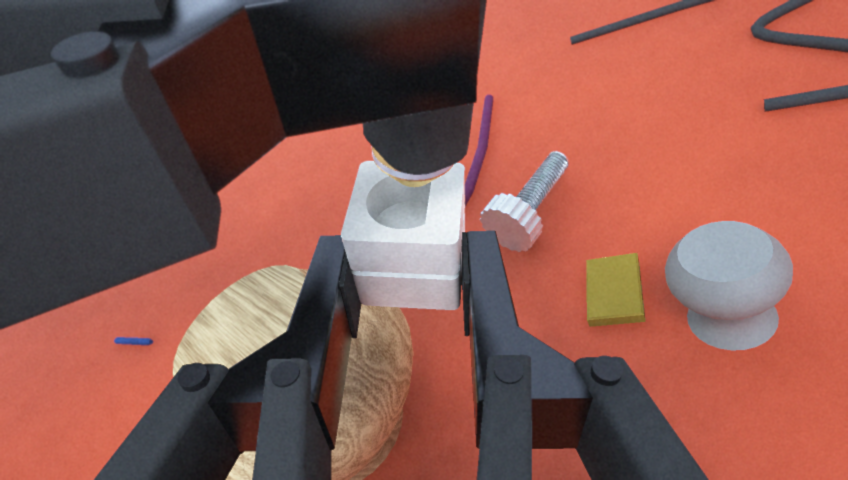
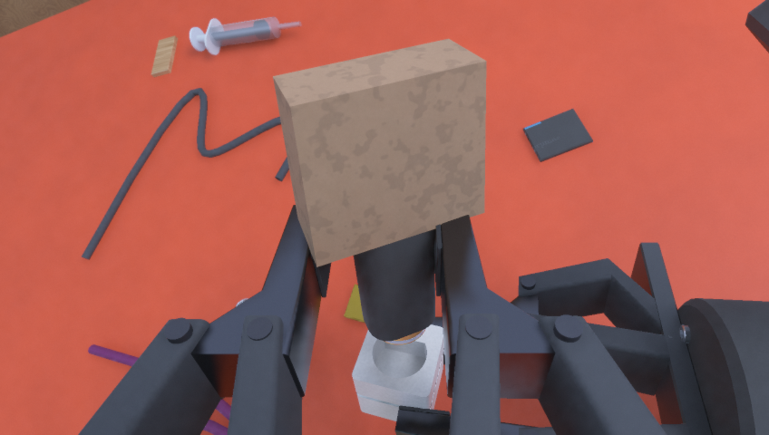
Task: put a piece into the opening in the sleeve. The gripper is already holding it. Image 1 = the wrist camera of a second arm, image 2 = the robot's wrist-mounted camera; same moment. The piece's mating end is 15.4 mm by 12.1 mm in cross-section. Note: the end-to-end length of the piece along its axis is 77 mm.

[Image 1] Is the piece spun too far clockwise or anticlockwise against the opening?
anticlockwise
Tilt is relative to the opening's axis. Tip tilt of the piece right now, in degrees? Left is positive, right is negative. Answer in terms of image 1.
+6°
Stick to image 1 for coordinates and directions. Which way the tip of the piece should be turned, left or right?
It should be turned to the right.
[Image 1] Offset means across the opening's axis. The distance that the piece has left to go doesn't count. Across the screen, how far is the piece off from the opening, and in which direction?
2 mm to the right
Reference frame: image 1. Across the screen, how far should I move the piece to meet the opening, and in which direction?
2 mm to the left
